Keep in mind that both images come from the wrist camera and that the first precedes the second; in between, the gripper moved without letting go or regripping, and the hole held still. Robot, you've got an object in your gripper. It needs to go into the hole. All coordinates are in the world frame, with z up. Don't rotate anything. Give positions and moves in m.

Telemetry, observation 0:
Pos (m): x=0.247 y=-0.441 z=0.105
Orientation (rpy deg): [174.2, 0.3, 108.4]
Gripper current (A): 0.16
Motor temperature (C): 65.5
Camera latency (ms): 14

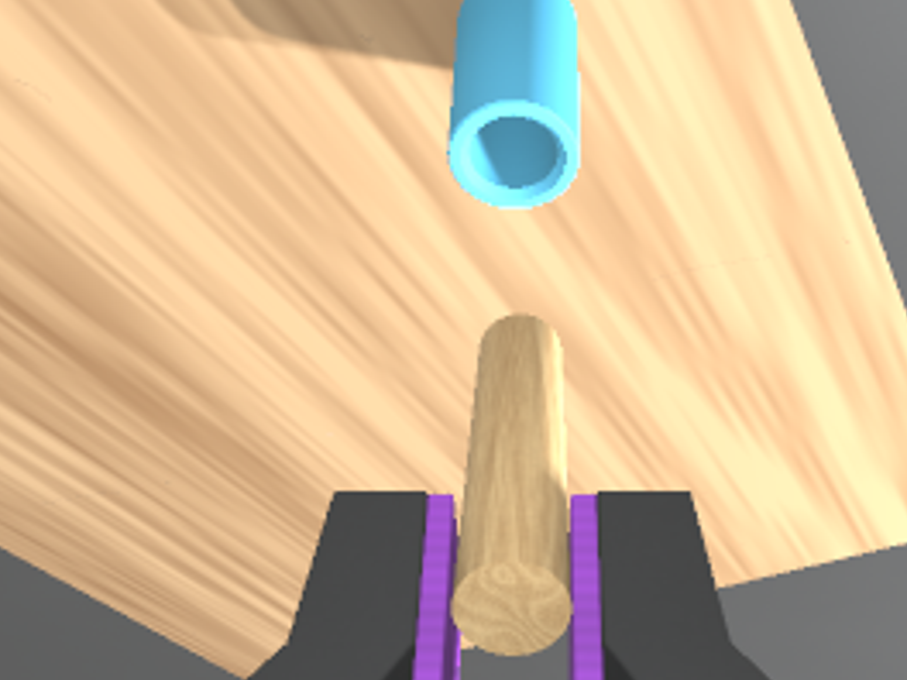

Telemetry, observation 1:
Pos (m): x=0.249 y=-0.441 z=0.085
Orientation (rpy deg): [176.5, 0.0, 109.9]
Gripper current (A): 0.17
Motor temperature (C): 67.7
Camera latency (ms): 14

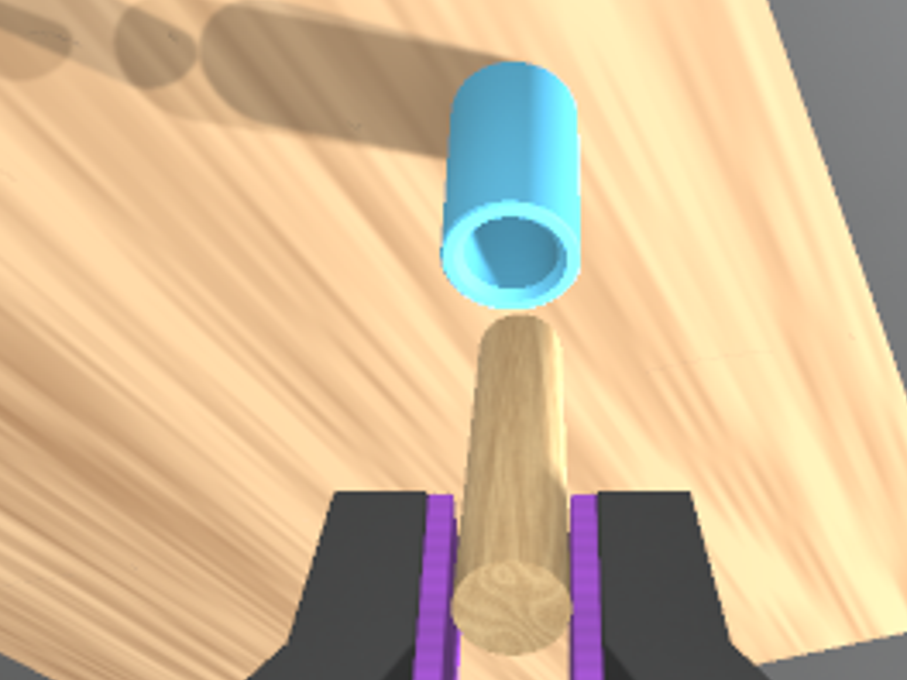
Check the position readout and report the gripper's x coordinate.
0.249
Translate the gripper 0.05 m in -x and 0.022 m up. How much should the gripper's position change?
x=-0.050 y=0.000 z=0.022
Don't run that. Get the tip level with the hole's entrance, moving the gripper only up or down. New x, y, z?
x=0.249 y=-0.441 z=0.071
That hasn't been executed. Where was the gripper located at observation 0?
x=0.247 y=-0.441 z=0.105
